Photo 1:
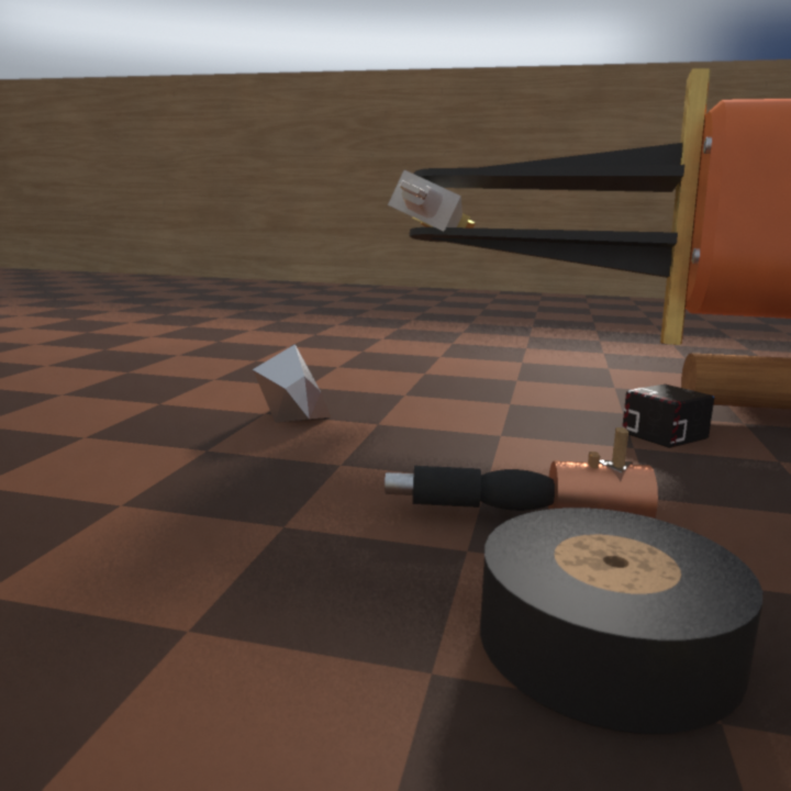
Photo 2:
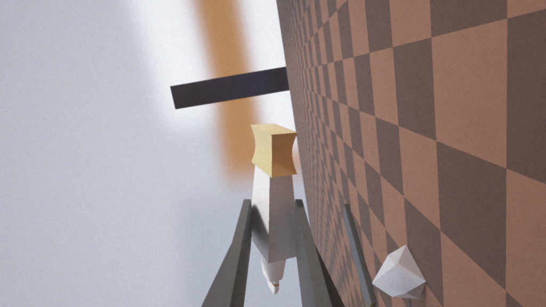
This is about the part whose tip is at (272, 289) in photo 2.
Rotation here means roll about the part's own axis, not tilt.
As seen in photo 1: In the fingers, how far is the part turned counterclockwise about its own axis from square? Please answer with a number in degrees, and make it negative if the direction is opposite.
-23
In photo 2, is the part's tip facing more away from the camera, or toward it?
Away
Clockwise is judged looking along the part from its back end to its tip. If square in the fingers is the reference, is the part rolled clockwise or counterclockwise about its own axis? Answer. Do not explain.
Counterclockwise
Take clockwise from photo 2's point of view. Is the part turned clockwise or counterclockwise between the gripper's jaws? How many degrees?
23° counterclockwise
